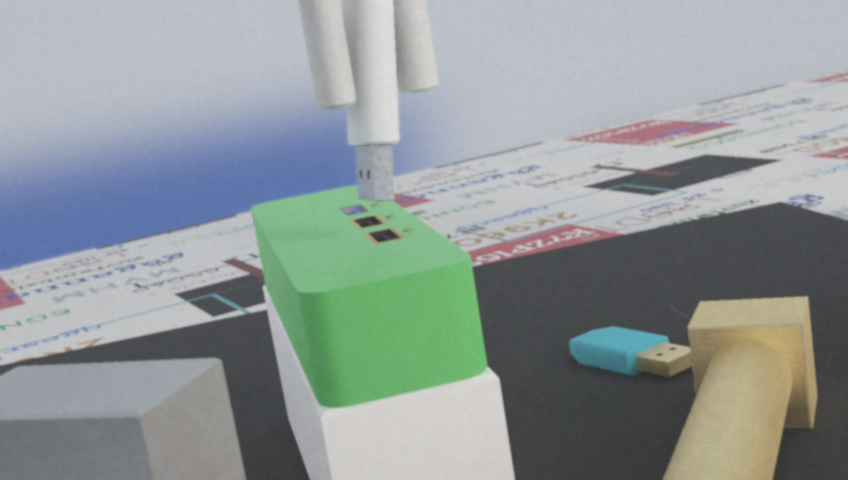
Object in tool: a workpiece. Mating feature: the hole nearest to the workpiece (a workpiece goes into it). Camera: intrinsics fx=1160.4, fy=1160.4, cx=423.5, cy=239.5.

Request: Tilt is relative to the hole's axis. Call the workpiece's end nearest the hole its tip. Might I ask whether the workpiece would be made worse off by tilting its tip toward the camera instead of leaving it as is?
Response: Yes

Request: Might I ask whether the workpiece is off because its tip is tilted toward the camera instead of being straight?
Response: Yes

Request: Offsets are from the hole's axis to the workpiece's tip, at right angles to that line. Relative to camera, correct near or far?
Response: Near

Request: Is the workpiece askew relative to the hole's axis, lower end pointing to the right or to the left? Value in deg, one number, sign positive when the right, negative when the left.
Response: -7.2

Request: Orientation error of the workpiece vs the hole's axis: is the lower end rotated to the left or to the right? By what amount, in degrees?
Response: left, 7.2°

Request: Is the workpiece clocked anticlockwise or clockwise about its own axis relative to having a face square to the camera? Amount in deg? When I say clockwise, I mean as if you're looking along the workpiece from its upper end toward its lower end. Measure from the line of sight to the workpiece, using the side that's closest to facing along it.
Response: anticlockwise, 18.3°

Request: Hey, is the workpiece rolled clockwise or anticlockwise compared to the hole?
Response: anticlockwise

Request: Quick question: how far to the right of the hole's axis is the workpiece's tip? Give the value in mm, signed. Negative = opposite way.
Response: 0
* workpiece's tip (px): (375, 200)
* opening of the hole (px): (384, 235)
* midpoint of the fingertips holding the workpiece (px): (378, 98)
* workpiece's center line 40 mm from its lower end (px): (367, 12)
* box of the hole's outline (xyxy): [367, 228, 401, 243]
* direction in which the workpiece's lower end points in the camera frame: [0.04, 1.00, 0.09]
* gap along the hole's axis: 7 mm
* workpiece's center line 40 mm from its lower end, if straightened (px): (343, 13)
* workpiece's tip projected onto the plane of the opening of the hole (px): (381, 232)
